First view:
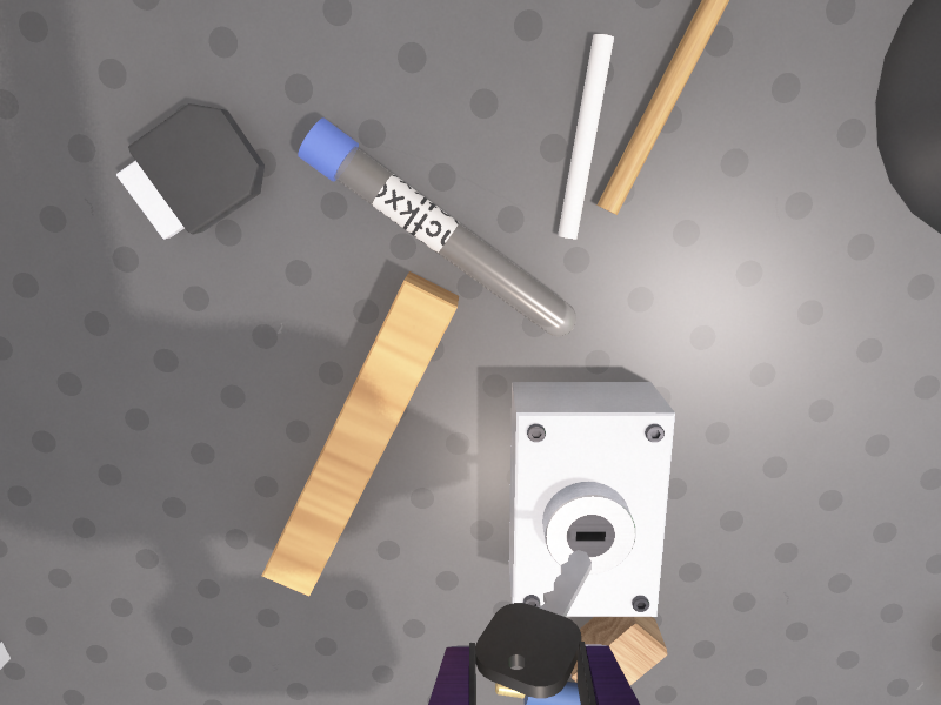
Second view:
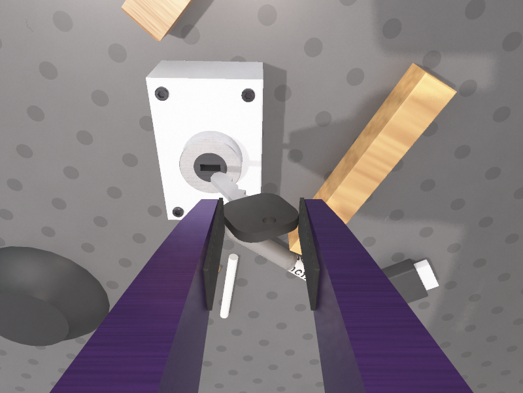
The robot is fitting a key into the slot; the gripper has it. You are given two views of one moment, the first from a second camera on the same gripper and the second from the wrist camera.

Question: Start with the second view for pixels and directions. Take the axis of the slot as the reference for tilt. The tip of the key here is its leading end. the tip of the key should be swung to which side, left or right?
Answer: right
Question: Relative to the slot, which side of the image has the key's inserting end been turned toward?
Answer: Left
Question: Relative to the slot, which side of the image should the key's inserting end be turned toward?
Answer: Right
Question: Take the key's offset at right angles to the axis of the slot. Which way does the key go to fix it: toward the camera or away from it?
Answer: Away from the camera, 2 mm.
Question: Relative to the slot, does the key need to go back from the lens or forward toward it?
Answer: Back from the lens, 2 mm.
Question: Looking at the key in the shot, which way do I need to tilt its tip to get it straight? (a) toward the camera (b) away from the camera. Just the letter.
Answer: a
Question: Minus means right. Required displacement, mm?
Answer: 3 mm
